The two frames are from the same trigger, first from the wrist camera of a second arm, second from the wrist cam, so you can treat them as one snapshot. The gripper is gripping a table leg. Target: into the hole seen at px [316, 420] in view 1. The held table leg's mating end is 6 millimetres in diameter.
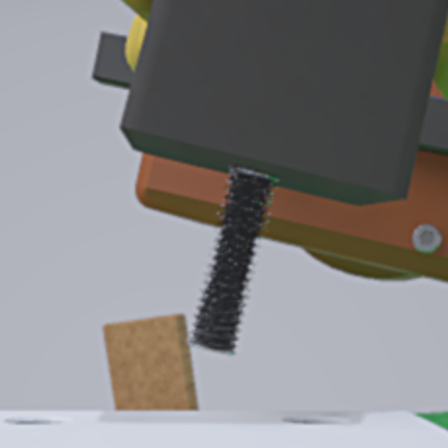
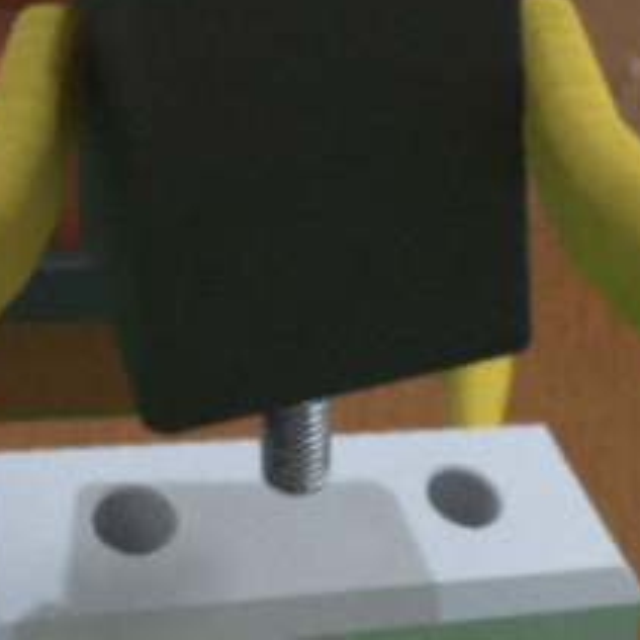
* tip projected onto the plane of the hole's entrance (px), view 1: (210, 416)
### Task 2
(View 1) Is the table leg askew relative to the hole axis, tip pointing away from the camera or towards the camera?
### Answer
away
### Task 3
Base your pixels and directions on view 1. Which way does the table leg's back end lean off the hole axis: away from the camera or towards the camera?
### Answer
towards
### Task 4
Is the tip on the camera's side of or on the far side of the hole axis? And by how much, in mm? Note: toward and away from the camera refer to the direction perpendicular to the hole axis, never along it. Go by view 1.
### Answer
far side, 2.4 mm
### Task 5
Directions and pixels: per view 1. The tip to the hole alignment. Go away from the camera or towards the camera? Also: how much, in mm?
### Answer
towards, 2.4 mm
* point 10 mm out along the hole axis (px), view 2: (155, 427)
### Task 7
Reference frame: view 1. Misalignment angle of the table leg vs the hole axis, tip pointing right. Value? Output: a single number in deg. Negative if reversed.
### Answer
-14
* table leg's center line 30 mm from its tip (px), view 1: (277, 79)
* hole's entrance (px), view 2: (133, 518)
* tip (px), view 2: (295, 472)
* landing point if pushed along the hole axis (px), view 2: (275, 541)
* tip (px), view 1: (210, 349)
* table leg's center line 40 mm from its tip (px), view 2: (284, 45)
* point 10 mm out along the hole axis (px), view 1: (318, 331)
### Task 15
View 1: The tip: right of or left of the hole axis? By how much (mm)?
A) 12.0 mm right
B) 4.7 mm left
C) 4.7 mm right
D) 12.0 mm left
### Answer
D
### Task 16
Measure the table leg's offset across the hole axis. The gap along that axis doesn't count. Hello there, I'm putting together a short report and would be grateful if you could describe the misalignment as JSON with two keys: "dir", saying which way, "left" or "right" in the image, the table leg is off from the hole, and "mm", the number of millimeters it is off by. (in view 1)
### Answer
{"dir": "left", "mm": 12.0}
